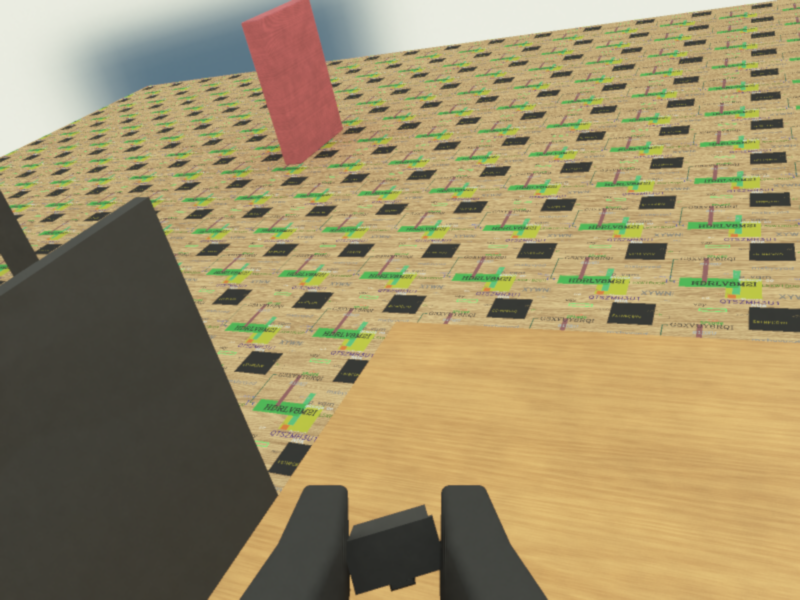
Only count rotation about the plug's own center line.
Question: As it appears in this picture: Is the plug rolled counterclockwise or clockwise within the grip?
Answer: counterclockwise

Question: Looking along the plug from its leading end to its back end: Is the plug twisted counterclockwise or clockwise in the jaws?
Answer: clockwise

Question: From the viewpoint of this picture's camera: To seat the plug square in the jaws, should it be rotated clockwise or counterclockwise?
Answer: clockwise
